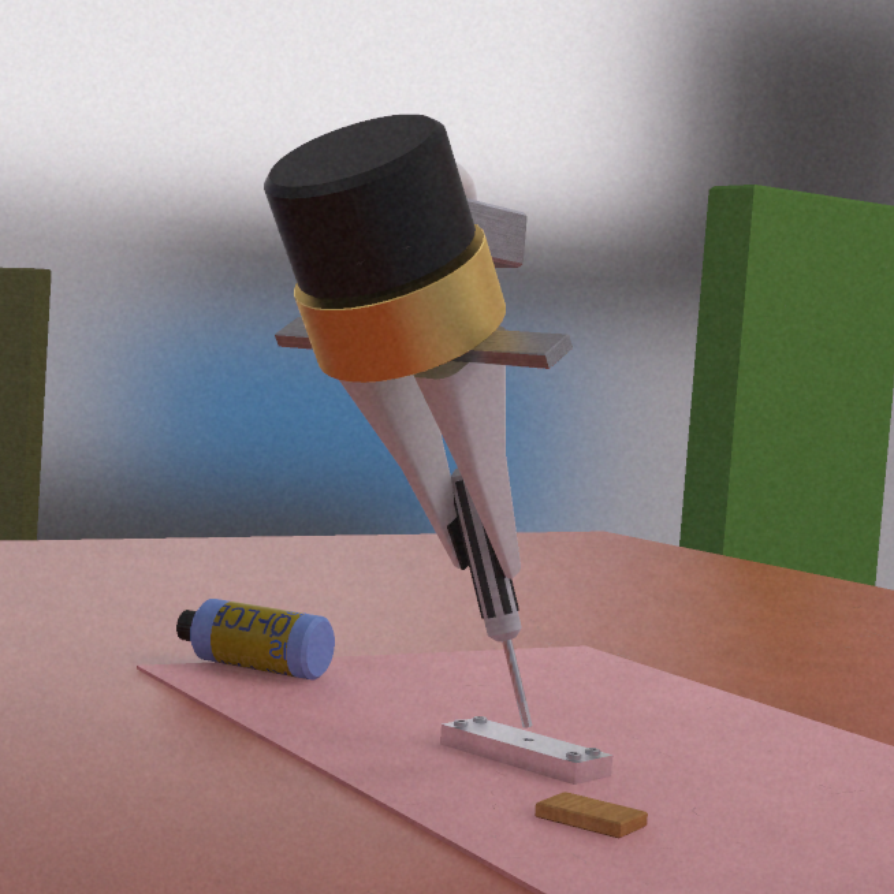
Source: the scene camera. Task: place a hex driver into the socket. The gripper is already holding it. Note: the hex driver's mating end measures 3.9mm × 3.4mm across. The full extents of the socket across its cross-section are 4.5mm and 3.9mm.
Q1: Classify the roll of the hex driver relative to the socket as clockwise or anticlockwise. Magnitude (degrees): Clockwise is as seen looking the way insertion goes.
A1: Can't tell exactly from this view: somewhere between 45 deg clockwise and 18 deg anticlockwise. A closer look or another angle would help.
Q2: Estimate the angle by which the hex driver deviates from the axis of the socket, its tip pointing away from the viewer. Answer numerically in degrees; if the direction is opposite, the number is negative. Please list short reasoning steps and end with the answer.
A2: If it were straight, the hex driver would be seen about 77° from end-on
It's seen about 82° from end-on
Its tail end leans 82 - 77 = 5° away from the viewer, so its tip points toward the viewer
So: -5
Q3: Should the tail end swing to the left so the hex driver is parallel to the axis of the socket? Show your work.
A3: Tip at (527, 727)
50 mm back along its center line: (497, 602)
If it were straight, that would be at (537, 600)
The difference has a component of 39.9 px to the left
At about 2.58 px/mm, that's 39.9 / 2.58 = 15.5 mm
Its tail end leans asin(15.5 / 50) = 18° that way, so its tip points to the right
So: No
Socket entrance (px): (528, 739)
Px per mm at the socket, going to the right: 2.6
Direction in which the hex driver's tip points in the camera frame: [0.23, 0.97, -0.04]
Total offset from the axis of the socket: 1.0 mm
